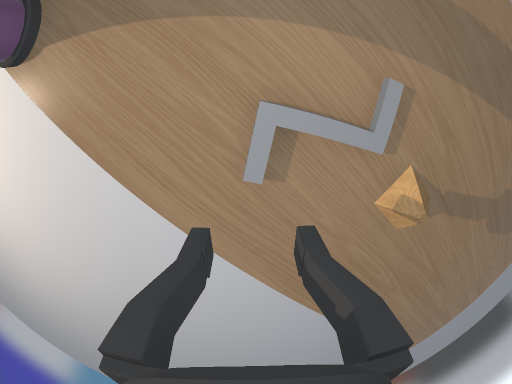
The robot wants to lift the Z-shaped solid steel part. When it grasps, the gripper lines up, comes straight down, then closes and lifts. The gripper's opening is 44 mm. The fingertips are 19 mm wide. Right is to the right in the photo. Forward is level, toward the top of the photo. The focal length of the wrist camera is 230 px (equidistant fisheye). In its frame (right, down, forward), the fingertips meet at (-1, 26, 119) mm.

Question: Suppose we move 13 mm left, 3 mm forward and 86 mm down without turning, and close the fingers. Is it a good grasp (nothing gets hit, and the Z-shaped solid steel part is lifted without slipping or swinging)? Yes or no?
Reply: No

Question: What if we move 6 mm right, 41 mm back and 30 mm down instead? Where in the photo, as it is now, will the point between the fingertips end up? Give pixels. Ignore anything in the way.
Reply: (261, 259)

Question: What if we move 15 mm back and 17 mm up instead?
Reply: (254, 285)
